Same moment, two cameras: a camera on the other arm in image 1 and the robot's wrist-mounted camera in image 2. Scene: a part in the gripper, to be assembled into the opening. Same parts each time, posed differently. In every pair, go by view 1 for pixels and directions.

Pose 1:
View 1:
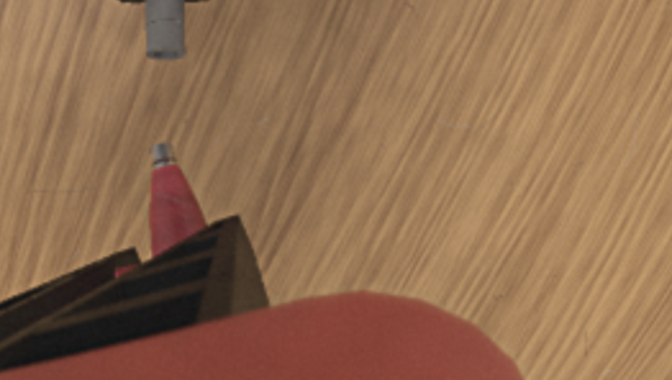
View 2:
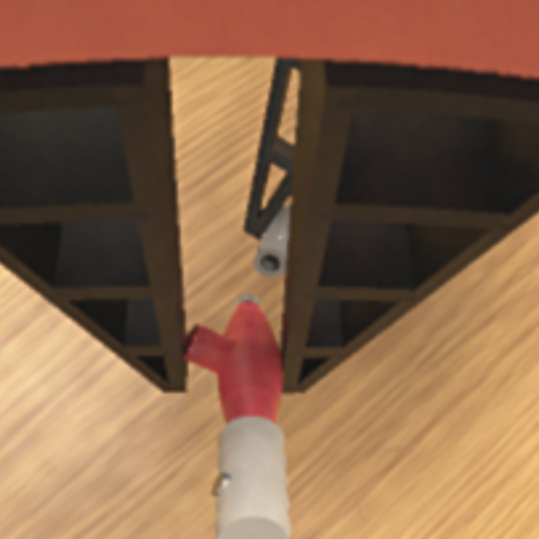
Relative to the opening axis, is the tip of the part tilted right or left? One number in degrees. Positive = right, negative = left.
-10
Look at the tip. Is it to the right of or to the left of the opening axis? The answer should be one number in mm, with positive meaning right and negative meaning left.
-1.2
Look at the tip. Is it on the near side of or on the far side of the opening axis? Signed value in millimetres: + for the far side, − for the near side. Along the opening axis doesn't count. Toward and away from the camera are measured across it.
+1.0
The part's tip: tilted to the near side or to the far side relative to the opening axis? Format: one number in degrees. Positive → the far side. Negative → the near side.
+6
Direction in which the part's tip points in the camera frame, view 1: [-0.20, -0.92, 0.32]

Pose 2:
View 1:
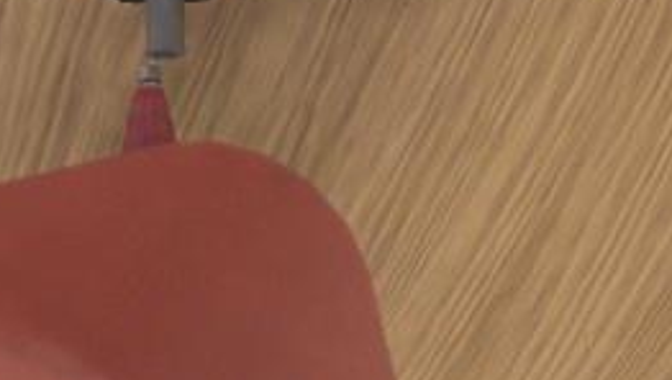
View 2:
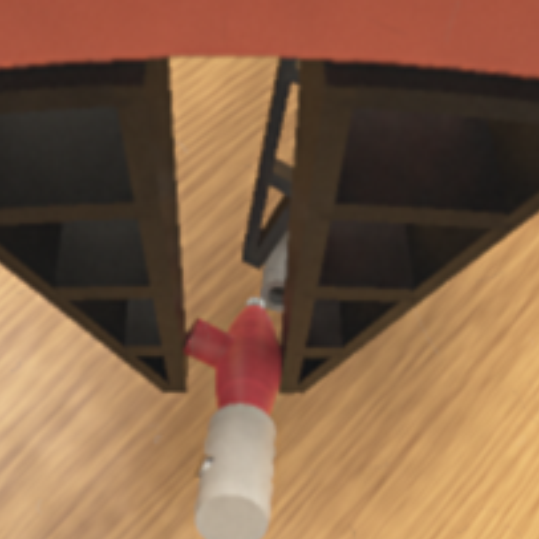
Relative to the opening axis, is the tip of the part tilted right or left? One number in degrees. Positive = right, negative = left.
+1
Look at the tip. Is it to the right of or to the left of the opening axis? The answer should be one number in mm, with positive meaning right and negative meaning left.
-3.0
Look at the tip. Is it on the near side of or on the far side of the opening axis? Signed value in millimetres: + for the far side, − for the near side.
+4.0
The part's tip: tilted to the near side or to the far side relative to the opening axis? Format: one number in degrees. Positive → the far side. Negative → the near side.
+4
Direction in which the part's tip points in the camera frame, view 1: [-0.01, -0.95, 0.31]

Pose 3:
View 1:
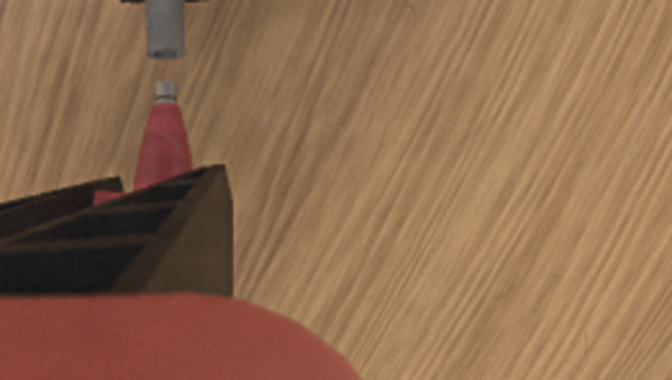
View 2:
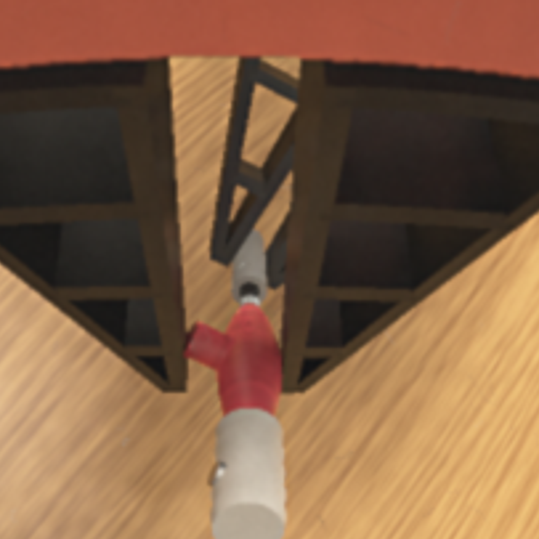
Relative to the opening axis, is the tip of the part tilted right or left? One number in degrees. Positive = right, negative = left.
+2
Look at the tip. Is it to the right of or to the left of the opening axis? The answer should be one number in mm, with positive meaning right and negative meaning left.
0.0
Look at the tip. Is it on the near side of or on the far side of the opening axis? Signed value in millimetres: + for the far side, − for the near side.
-0.1
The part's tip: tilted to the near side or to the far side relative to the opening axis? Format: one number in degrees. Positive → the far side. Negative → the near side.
+2
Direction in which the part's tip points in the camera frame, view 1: [0.01, -0.96, 0.27]

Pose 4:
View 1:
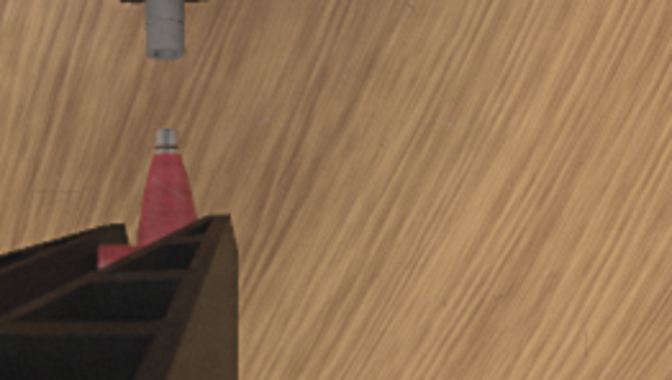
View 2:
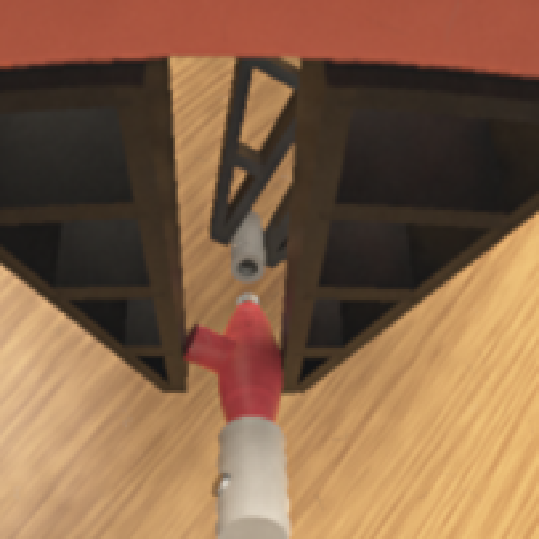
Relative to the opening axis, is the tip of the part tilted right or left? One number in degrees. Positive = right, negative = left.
0
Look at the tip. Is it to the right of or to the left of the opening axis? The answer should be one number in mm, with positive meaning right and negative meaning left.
-0.1
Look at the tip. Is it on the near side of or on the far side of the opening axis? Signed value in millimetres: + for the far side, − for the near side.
0.0
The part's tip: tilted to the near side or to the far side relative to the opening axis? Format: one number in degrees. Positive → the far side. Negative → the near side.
0
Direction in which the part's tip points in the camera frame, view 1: [-0.02, -0.97, 0.24]

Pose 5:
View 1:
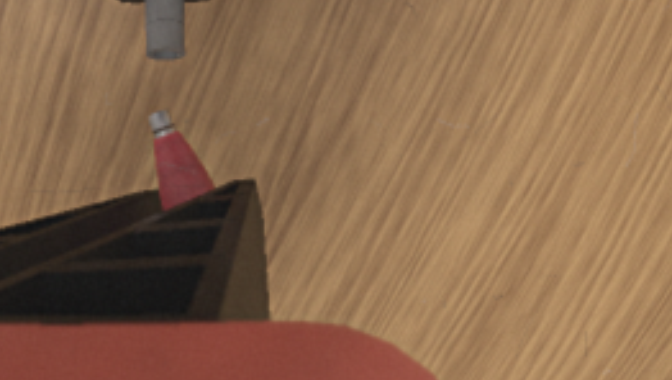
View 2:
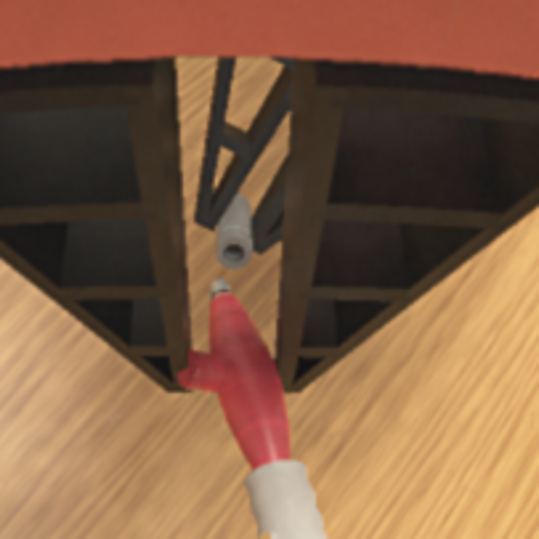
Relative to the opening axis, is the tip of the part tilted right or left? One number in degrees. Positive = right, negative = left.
-20
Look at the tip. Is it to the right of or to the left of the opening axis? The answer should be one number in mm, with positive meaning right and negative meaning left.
-1.7
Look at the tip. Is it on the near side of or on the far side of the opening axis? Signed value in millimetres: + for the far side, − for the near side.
+3.3
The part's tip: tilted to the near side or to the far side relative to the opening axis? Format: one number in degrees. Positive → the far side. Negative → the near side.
-9
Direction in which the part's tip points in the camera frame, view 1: [-0.35, -0.93, 0.07]
